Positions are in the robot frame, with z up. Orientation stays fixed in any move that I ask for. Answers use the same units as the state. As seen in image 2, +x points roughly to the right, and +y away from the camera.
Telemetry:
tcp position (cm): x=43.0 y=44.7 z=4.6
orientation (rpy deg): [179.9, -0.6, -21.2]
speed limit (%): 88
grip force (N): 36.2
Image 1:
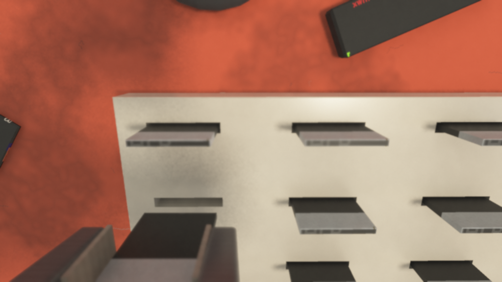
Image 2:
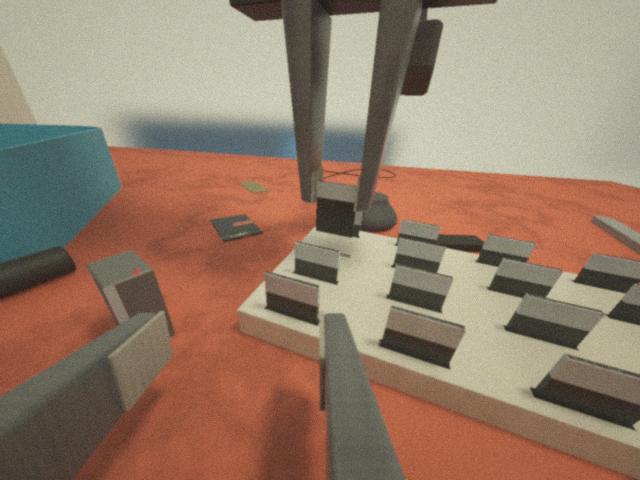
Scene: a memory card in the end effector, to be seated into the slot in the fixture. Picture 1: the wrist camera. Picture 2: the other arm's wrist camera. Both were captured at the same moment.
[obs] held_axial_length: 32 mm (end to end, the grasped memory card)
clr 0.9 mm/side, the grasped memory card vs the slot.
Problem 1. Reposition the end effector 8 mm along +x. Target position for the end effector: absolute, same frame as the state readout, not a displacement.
x=43.8 y=44.7 z=4.6
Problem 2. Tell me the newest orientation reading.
[179.9, -0.6, -21.2]
